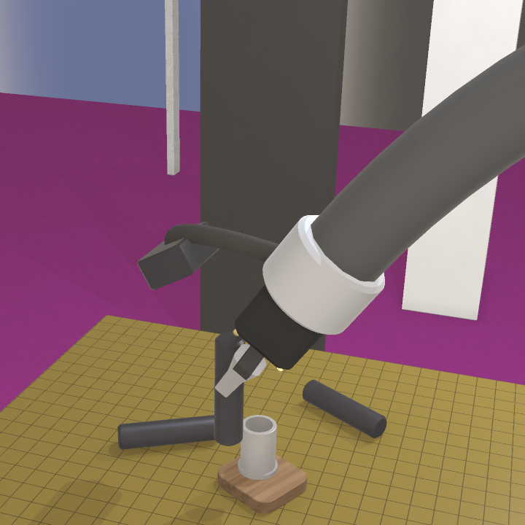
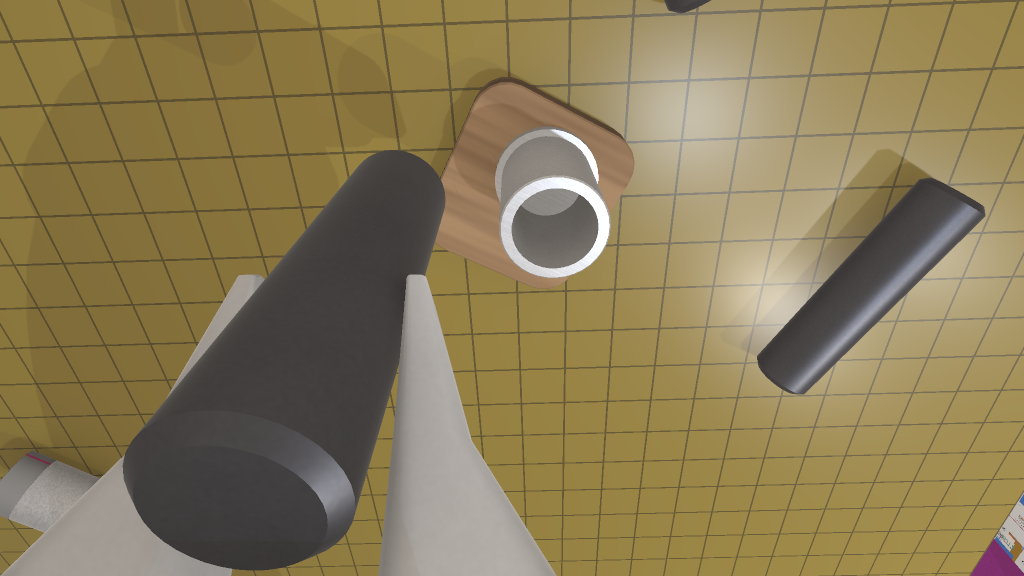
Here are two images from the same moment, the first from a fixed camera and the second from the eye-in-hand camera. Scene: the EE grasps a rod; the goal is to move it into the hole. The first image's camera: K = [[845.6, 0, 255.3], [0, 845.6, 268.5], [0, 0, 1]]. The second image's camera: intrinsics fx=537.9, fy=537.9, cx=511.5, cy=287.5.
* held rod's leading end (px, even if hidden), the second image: (399, 194)
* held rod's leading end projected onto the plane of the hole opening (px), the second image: (404, 184)
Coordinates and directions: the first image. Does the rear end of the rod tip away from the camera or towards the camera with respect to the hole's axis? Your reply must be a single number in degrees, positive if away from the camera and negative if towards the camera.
0.0
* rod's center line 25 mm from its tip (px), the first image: (228, 410)
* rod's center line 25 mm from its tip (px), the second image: (375, 240)
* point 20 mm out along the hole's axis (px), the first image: (259, 401)
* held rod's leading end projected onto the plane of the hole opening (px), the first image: (228, 446)
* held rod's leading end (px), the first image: (228, 439)
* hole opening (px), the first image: (259, 424)
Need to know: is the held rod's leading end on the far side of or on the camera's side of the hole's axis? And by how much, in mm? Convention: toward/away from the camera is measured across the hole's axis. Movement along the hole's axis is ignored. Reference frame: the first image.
30 mm to the camera's side
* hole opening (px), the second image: (554, 229)
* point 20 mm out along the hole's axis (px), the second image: (561, 267)
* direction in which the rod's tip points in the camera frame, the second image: [0.00, -0.50, 0.87]
